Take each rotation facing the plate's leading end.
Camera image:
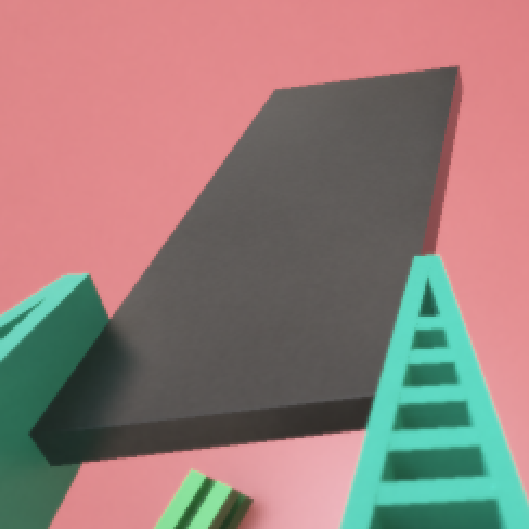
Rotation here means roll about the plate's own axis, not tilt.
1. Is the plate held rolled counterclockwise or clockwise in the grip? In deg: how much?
Clockwise, 5 degrees
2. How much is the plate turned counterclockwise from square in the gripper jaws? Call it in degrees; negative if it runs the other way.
-5
